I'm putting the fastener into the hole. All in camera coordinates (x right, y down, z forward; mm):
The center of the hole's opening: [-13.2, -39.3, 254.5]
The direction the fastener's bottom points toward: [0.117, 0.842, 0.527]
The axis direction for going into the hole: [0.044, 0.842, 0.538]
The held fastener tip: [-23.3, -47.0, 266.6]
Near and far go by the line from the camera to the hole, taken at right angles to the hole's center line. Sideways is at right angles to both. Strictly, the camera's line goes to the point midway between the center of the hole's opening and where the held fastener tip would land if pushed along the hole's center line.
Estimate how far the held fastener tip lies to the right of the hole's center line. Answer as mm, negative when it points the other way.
-8.7
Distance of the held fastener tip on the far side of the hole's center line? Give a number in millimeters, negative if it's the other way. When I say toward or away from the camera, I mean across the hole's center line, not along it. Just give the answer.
+15.3
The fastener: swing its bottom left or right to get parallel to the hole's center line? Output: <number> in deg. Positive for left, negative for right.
+4.1
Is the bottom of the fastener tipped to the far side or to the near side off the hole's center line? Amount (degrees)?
0.9 deg to the near side
